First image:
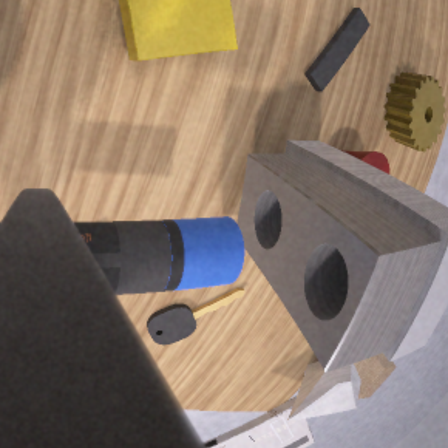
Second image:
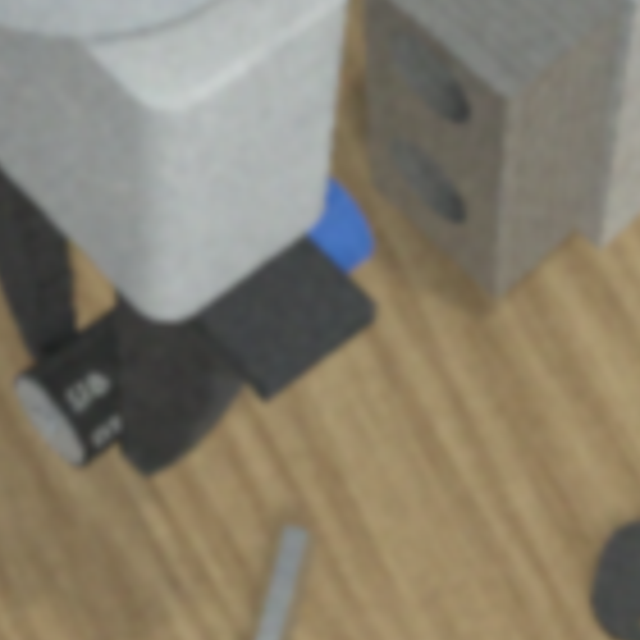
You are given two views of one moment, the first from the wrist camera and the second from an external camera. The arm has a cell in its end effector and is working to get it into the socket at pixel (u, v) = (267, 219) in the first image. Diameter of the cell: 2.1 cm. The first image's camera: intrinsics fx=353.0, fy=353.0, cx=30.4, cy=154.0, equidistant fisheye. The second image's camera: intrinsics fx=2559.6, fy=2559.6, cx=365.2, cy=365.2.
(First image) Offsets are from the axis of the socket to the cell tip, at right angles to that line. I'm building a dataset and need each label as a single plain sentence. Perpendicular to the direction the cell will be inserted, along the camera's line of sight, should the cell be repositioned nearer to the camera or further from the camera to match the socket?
It should be repositioned further from the camera.

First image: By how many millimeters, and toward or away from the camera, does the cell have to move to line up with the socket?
16.8 mm away from the camera.

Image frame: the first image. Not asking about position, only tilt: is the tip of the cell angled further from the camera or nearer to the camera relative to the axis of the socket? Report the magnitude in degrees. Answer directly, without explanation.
Further, 7°

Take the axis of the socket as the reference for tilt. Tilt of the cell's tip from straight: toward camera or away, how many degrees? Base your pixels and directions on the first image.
Away, 7°

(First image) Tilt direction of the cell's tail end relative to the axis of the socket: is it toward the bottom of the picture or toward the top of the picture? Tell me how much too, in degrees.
Down, 2°

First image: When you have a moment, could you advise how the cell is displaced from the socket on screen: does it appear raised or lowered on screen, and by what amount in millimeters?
Lowered, 9.4 mm

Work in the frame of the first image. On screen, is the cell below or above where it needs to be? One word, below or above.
below

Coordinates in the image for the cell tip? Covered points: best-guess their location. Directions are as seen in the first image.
(227, 250)

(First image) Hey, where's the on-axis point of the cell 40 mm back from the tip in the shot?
(102, 258)

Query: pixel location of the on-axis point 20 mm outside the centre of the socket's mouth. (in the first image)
(220, 222)

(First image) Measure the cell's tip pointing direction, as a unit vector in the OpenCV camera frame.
[1.00, 0.00, -0.02]

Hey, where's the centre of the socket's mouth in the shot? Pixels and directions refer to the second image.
(428, 181)

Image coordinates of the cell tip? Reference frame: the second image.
(336, 213)

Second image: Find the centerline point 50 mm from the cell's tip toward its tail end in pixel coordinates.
(134, 360)

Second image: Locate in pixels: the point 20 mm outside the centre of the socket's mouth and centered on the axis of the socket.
(356, 243)

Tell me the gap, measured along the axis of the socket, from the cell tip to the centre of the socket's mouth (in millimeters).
24.5 mm

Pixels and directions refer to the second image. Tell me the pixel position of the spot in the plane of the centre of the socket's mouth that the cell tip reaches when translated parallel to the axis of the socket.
(428, 134)

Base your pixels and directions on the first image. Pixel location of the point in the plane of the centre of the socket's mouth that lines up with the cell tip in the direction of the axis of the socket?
(291, 245)
